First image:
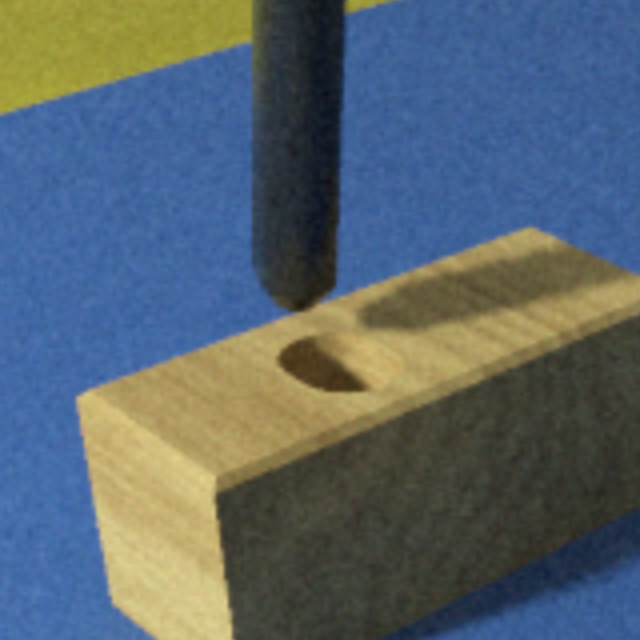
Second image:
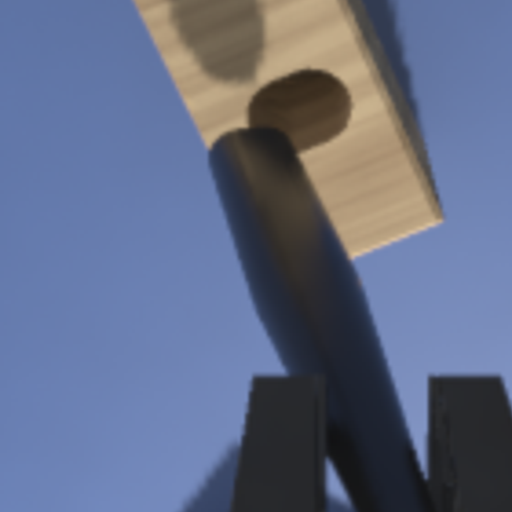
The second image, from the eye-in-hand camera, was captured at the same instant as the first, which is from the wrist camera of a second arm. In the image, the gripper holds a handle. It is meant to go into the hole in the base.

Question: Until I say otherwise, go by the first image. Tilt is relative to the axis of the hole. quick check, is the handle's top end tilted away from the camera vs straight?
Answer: no
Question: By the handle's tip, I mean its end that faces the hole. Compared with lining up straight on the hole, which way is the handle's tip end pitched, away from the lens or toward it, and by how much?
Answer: Away from the lens, 8°
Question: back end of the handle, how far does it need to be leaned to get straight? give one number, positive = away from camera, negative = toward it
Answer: +8°
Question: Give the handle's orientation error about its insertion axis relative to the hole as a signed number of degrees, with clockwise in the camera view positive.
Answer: 23°
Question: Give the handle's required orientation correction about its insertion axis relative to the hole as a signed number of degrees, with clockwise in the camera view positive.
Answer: -23°
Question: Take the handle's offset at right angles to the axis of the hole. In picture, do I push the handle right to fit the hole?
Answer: Yes
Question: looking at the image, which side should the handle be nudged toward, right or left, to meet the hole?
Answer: right
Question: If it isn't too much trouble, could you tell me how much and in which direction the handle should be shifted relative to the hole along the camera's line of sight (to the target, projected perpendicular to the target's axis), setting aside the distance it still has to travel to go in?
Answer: 8.4 mm toward the camera
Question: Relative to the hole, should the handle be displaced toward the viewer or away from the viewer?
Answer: Toward the viewer
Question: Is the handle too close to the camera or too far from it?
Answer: Too far
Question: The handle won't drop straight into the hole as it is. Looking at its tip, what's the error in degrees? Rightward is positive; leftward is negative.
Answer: -6°
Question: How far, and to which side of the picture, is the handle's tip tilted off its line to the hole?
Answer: 6° to the left
